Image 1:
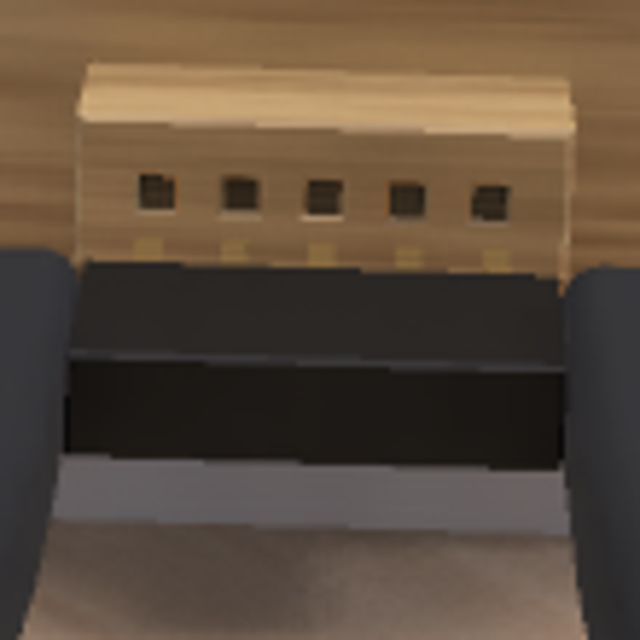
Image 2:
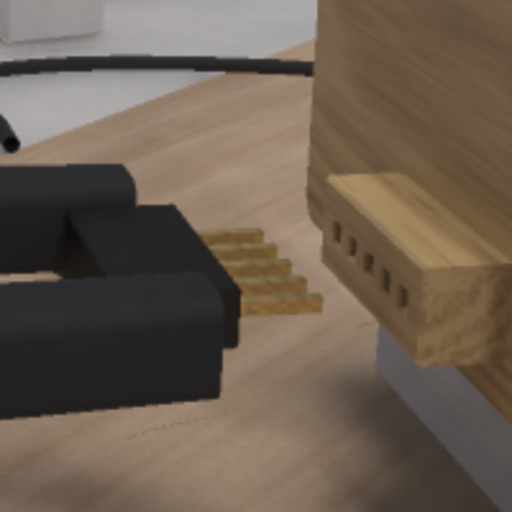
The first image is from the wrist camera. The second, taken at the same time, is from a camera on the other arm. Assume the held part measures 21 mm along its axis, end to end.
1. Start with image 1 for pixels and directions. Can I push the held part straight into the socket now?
Yes. It's lined up and straight, so guide it straight in.

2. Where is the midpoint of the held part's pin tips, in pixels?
[322, 252]

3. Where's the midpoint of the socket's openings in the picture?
[323, 199]

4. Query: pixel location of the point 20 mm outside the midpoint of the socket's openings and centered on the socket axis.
[318, 343]

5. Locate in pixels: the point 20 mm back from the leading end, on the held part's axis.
[316, 407]

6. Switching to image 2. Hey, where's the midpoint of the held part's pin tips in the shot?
[289, 267]

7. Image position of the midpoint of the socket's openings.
[368, 265]

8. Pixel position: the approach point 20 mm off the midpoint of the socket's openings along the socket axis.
[175, 275]

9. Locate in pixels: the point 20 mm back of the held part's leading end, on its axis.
[95, 277]

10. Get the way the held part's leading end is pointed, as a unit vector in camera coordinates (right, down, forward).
[0.99, -0.05, 0.13]

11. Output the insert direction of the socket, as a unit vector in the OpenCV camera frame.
[0.99, -0.05, 0.12]

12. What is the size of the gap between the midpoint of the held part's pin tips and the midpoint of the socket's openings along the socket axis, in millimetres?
8.2 mm

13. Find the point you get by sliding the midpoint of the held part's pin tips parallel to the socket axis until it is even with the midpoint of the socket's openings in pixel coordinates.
[368, 264]

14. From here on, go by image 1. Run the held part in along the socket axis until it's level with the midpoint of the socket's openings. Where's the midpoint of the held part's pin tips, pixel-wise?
[324, 197]

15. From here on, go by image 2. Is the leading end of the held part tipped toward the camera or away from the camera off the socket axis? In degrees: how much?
0 deg
